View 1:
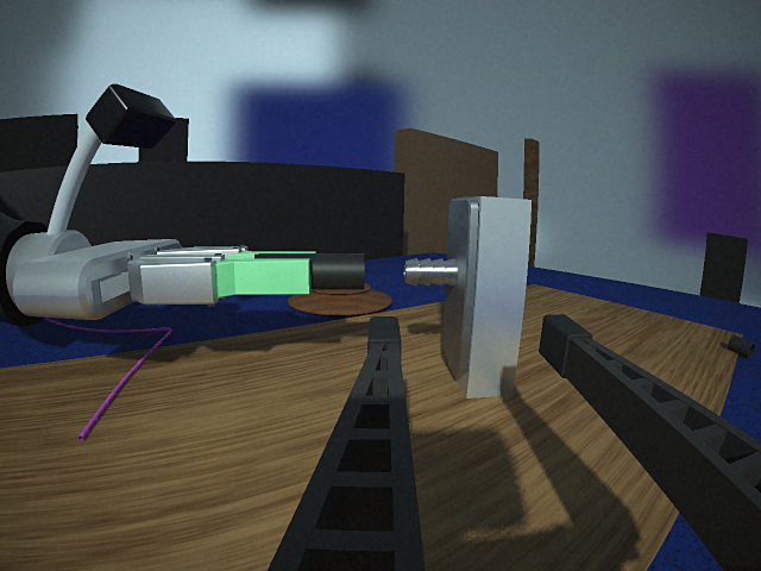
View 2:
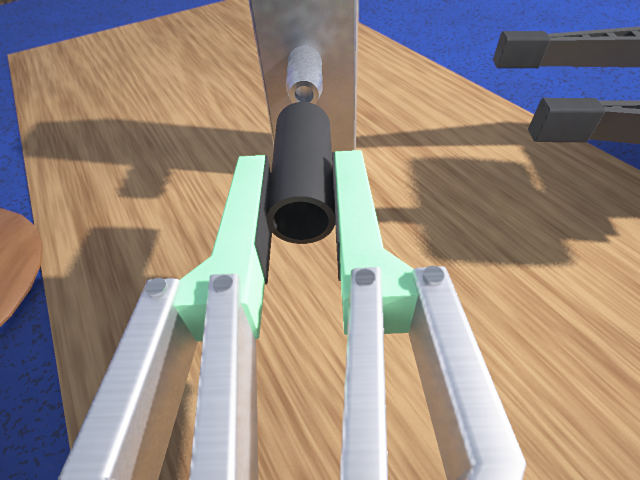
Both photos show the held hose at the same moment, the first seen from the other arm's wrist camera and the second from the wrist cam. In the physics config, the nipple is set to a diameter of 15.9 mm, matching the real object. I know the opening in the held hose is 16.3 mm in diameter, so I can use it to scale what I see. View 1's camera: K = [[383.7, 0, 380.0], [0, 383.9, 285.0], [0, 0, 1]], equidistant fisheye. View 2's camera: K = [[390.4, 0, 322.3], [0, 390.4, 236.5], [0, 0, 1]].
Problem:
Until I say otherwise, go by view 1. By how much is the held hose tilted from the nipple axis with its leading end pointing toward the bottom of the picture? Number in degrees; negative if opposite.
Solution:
0
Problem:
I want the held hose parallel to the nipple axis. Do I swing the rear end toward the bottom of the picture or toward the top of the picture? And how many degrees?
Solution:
0°
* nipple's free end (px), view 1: [404, 271]
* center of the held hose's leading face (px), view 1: [364, 271]
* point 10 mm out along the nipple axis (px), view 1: [387, 271]
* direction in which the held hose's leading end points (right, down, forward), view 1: [1.00, 0.00, 0.06]
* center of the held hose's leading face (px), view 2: [303, 126]
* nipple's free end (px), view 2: [304, 95]
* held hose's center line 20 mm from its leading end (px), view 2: [302, 158]
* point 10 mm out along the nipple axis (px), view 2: [303, 107]
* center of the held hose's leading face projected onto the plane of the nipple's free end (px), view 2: [304, 95]
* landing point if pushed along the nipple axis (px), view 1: [404, 271]
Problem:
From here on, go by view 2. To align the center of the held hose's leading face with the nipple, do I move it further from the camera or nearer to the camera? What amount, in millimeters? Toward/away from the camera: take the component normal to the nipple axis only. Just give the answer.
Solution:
0 mm
